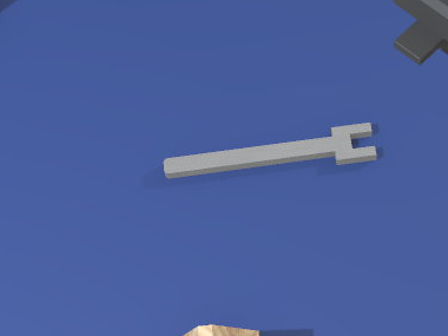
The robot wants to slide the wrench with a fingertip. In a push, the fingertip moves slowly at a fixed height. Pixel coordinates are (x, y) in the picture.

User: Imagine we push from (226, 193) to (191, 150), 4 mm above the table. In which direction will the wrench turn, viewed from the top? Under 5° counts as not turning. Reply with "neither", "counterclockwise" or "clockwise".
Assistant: clockwise
